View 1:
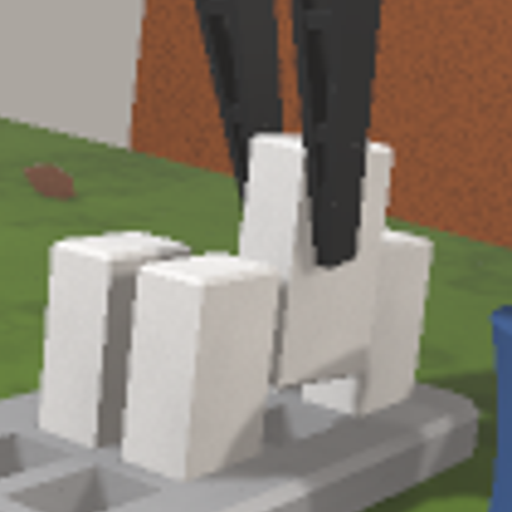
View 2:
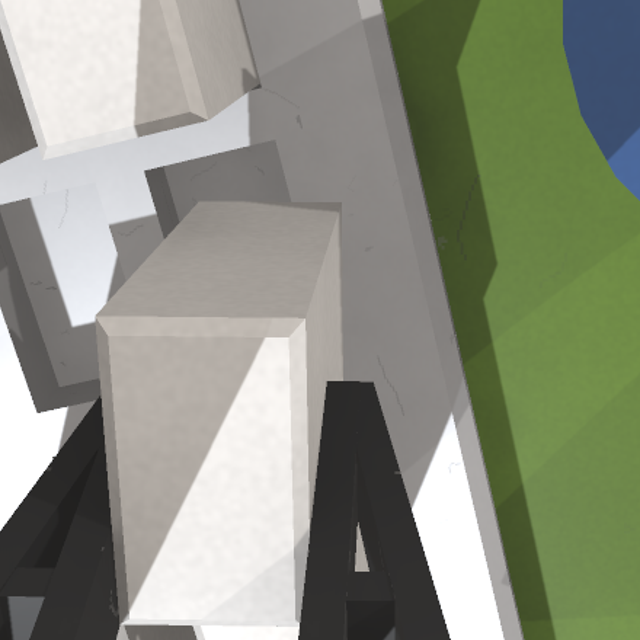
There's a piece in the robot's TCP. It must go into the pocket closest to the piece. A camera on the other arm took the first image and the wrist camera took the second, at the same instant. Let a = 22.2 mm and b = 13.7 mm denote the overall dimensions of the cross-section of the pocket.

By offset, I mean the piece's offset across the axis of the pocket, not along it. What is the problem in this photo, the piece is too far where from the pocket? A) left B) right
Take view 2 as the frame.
B
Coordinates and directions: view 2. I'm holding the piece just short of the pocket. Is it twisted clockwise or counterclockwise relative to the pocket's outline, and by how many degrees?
Clockwise, 13 degrees.
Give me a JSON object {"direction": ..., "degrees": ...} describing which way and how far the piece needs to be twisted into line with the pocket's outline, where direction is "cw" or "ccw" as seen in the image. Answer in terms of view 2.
{"direction": "ccw", "degrees": 13}
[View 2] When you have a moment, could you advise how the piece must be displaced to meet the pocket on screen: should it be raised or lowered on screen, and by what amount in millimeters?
Raised, 2.5 mm
